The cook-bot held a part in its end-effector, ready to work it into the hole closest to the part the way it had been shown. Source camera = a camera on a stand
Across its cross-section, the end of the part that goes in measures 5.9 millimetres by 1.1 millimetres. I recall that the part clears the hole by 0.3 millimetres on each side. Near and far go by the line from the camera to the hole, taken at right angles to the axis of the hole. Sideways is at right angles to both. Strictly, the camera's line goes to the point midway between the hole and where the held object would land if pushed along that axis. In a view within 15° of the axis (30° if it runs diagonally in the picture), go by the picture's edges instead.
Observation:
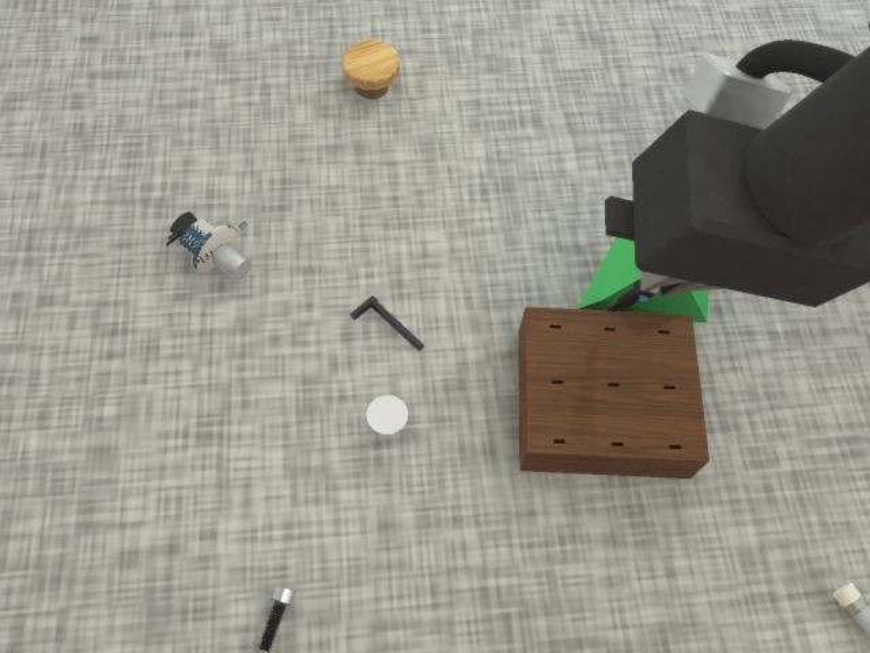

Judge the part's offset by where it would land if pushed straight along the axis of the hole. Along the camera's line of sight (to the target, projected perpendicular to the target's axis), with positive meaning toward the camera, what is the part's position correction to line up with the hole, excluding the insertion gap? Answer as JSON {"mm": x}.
{"mm": 2}
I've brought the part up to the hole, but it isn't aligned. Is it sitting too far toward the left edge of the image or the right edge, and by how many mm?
The left edge, 4 mm
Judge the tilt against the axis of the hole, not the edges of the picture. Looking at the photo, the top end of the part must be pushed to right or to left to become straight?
left
